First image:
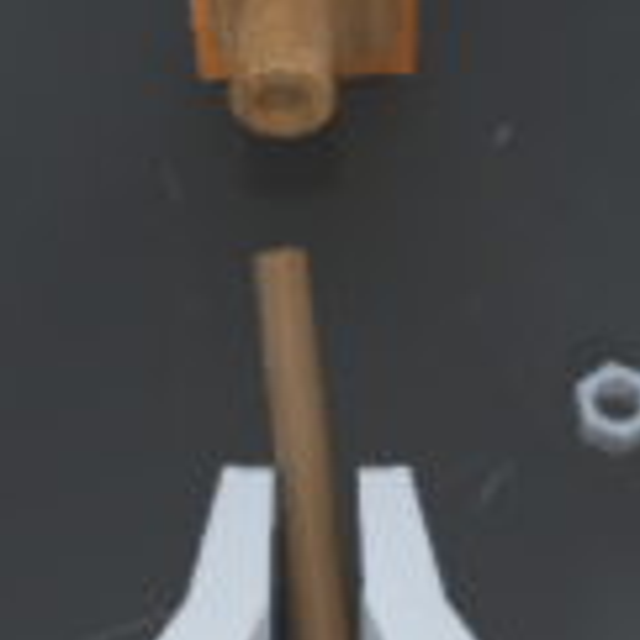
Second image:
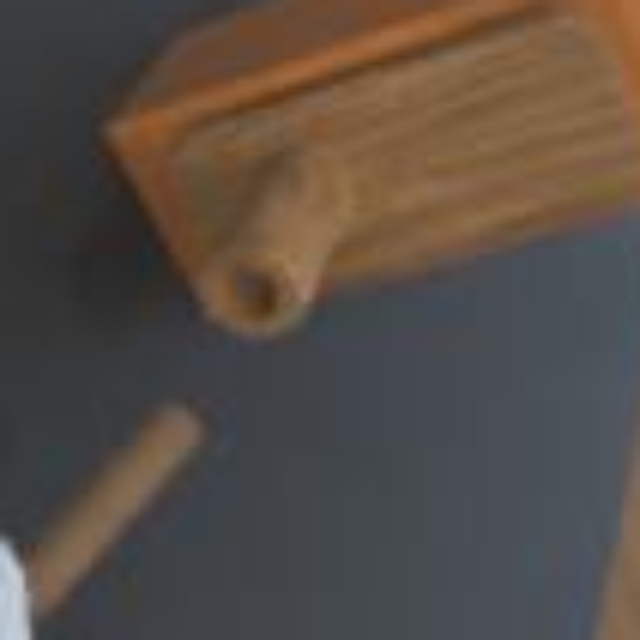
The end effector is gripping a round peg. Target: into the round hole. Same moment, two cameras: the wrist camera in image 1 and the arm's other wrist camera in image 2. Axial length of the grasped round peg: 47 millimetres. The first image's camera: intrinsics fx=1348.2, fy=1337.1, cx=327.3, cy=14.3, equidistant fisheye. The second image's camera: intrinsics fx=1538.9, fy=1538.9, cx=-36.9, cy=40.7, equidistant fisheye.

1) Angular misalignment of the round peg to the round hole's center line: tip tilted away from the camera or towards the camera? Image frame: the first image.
Towards

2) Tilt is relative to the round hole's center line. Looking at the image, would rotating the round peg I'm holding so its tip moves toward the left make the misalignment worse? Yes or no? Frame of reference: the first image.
Yes

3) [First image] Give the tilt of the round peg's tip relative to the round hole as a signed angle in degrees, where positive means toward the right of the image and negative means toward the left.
-7°

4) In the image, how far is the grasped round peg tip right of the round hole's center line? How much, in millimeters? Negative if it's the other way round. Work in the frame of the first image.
0.0
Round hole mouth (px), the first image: [282, 103]
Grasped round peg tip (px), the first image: [280, 255]
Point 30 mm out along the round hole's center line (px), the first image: [279, 298]
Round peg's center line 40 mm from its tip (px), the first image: [319, 604]
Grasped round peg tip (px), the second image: [180, 421]
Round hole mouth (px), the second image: [247, 293]
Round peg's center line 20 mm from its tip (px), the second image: [55, 560]
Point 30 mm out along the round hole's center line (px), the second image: [156, 456]
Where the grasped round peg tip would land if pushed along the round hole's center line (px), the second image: [252, 292]
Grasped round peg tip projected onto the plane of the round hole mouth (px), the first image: [282, 100]

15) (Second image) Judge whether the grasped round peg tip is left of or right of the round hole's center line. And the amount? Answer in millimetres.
Right, 0.4 mm
